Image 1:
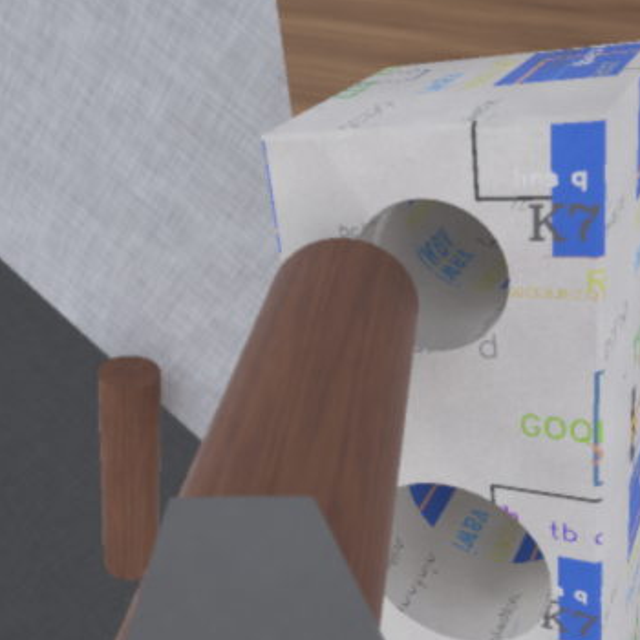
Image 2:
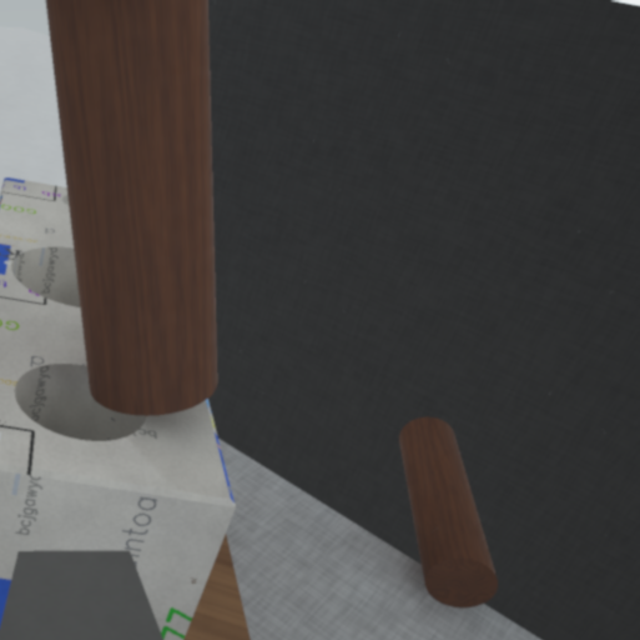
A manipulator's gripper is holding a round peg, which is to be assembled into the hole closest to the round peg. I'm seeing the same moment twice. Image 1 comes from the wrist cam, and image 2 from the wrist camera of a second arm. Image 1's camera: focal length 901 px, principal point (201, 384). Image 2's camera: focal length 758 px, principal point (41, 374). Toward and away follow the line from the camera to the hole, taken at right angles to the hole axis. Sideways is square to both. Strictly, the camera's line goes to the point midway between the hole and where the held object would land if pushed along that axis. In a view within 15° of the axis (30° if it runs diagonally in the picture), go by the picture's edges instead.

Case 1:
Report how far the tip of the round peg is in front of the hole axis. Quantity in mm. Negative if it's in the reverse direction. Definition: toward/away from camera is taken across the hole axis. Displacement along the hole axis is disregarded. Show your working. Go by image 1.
Image 1: tip at (342, 306), hole at (426, 277)
Image 2: tip at (152, 382), hole at (81, 399)
Let g be the gap along the axis, d the offset away from image 1's camera, and s the offset to the right in image 1
s ≈ -7.1 mm
In image 1 it looks 14.1 mm out along the axis: 0.49 g + 0.87 d + 0.04 s = 14.1
In image 2 it looks 7.0 mm out along the axis: 0.84 g + 0.42 d + 0.34 s = 7.0
Solving: g = 4.1 mm, d = 14.2 mm
=> -14.2
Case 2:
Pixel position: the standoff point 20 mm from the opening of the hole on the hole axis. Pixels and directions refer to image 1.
(384, 323)
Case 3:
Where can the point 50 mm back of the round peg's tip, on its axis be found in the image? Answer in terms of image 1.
(298, 467)
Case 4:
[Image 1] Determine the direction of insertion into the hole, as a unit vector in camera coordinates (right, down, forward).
[0.53, -0.46, 0.72]
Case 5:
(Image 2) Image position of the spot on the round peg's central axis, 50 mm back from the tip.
(136, 149)
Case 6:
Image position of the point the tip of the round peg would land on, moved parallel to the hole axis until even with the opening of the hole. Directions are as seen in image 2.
(148, 398)
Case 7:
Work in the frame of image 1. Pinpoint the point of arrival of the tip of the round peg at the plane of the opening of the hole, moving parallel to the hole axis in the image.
(351, 298)
